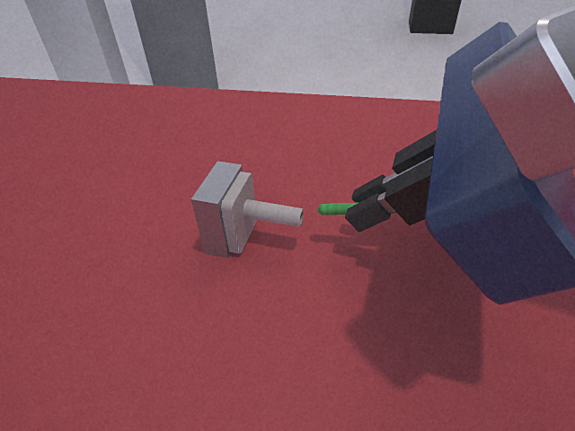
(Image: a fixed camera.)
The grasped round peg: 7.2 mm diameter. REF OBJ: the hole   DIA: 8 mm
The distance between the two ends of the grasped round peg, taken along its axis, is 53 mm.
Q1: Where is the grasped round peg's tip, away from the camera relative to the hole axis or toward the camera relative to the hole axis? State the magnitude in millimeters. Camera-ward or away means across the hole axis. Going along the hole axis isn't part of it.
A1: Hard to tell from this view: probably between 2.0 mm away and 16.0 mm away. I'd look again from closer, or from another side.
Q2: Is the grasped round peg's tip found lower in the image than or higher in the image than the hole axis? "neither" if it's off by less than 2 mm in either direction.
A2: Higher
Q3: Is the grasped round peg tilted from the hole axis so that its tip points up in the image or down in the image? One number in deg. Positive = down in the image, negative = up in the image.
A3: 11
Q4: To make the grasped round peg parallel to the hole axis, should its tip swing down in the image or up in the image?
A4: Up
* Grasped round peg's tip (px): (318, 209)
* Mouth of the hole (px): (301, 217)
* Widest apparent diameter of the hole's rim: 13 px
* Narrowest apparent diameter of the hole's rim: 2 px
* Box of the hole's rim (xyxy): [300, 211, 303, 224]
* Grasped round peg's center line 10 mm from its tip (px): (333, 209)
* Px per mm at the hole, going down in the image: 1.6
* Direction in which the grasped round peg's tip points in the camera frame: [-0.97, 0.03, 0.22]
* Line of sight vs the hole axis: 79°
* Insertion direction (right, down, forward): [-0.96, -0.17, 0.22]
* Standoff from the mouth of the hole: 8.5 mm
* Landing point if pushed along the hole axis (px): (304, 207)
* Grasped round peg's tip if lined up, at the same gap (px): (314, 220)
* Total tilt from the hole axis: 11°
